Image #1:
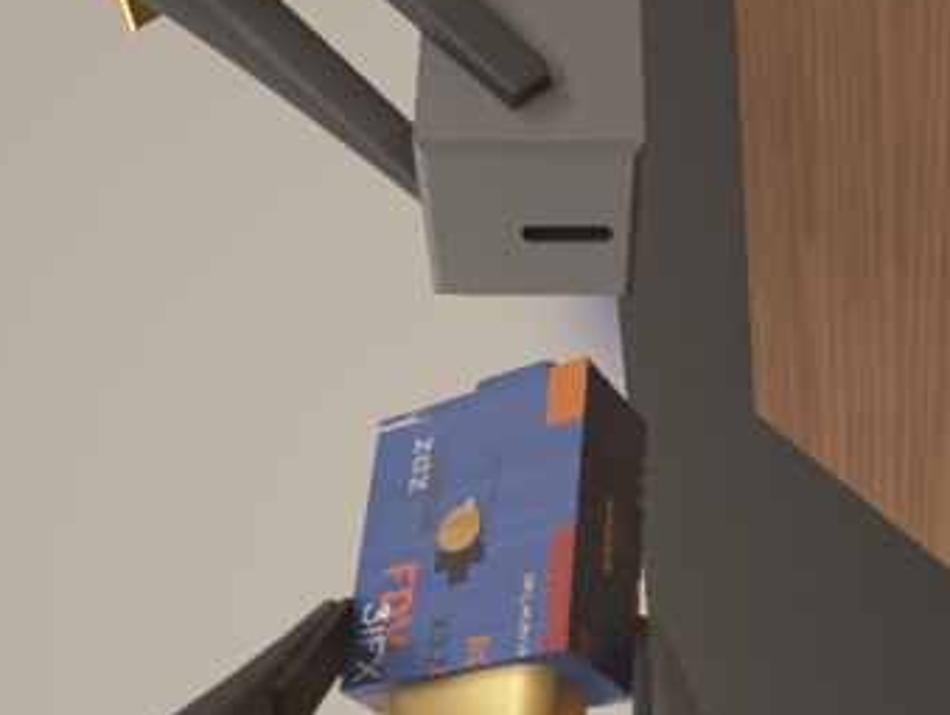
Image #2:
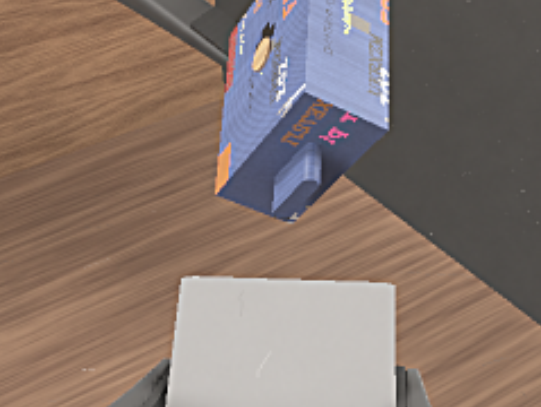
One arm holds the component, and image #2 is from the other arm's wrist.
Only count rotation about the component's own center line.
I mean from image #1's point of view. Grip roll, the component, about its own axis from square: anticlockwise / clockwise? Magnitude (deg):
Anticlockwise, 30.9°

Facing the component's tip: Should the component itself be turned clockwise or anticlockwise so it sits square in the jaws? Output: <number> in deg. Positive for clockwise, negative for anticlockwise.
-30.9

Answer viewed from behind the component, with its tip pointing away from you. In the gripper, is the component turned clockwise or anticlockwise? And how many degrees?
Anticlockwise, 30.9°
